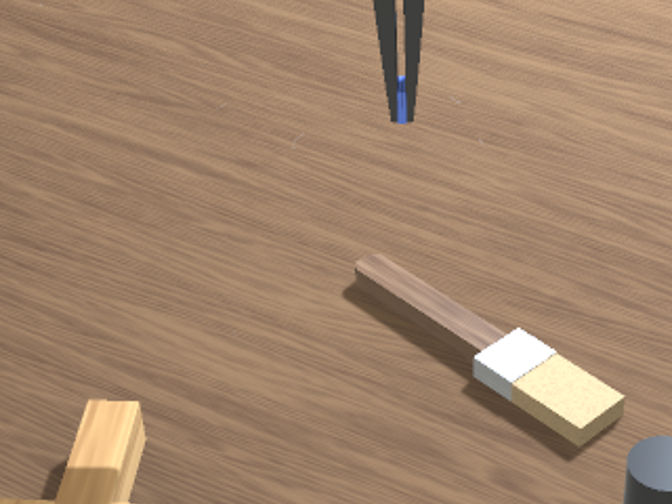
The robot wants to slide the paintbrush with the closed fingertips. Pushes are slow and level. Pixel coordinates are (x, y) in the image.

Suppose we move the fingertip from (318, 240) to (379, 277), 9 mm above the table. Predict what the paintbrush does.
It slides along with almost no turn.

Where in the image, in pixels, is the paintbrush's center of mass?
(490, 349)

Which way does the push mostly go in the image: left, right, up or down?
right
